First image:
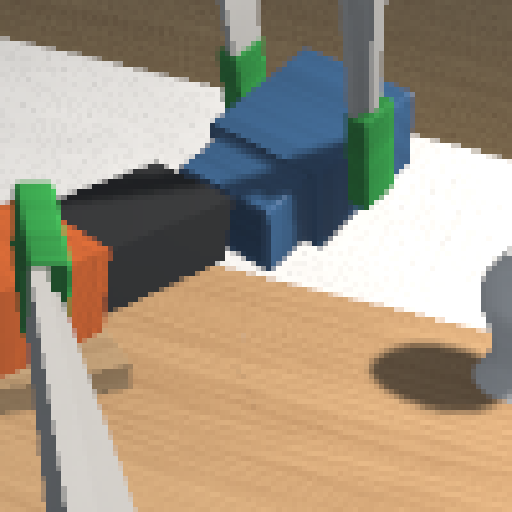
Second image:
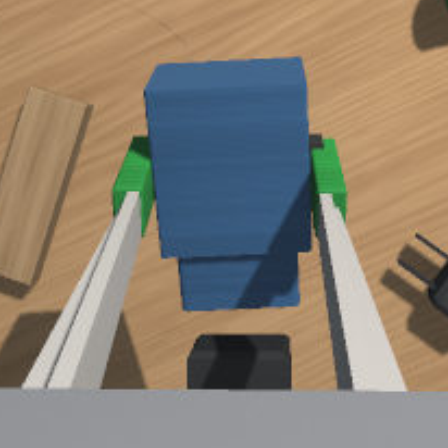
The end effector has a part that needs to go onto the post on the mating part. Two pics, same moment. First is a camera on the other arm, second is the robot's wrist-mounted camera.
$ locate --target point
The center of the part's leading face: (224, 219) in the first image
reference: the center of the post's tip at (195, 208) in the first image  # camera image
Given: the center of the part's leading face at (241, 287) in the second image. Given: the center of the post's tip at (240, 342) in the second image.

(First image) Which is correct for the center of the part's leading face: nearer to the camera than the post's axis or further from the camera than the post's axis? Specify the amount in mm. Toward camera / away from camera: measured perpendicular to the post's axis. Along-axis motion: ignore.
4.5 mm further
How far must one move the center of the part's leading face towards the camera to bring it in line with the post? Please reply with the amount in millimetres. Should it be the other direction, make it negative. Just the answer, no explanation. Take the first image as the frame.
4.5
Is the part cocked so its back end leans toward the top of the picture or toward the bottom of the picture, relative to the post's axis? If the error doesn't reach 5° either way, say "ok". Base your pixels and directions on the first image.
Up
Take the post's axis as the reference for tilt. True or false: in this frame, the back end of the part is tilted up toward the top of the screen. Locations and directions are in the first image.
True
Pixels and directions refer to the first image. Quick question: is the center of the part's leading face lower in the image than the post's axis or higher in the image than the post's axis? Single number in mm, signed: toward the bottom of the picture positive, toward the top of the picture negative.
5.4
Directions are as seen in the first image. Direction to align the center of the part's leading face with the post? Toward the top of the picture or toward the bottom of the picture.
Up
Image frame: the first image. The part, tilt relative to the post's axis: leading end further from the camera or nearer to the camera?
Further
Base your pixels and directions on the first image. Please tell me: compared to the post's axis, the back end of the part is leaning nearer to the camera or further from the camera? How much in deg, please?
11° nearer
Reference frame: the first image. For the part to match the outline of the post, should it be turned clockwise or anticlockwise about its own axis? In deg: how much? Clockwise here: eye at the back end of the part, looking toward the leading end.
3° clockwise
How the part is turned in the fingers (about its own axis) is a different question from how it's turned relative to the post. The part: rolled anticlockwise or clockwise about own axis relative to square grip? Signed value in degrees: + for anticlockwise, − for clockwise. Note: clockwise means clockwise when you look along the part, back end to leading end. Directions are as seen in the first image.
0
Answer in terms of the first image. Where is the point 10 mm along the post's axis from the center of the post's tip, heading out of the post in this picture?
(222, 197)
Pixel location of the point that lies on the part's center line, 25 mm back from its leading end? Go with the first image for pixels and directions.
(286, 167)
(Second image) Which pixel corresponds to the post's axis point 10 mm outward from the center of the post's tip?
(239, 302)
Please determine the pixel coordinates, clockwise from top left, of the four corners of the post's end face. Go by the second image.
(201, 334), (284, 334), (282, 350), (193, 350)
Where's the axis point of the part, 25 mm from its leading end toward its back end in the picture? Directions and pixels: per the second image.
(235, 199)
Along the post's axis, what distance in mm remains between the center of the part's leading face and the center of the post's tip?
12.2 mm
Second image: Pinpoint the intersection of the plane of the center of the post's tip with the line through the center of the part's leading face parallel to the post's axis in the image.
(242, 333)
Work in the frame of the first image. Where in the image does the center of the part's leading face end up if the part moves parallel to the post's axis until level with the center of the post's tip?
(192, 234)
